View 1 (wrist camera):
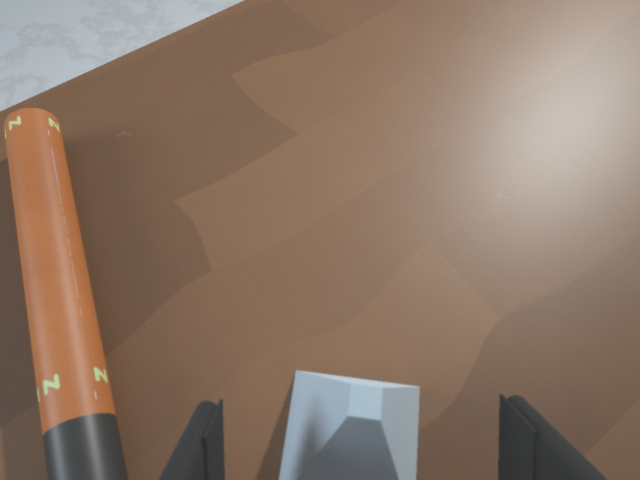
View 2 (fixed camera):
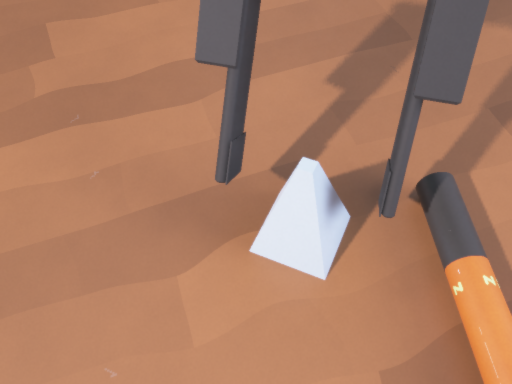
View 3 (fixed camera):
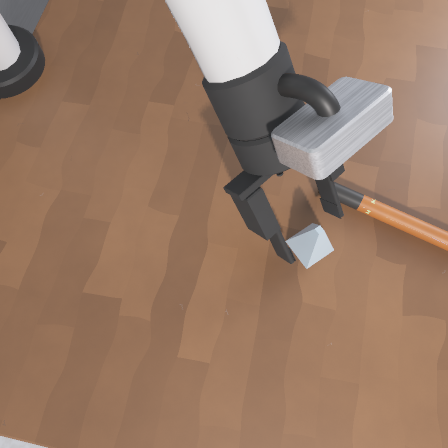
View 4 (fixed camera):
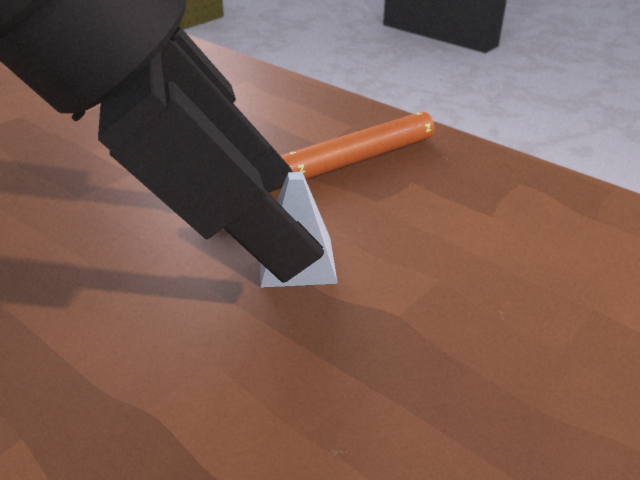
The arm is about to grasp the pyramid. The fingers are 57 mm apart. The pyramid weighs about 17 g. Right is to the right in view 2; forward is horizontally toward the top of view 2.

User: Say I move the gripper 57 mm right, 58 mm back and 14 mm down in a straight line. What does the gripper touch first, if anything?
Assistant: The pyramid
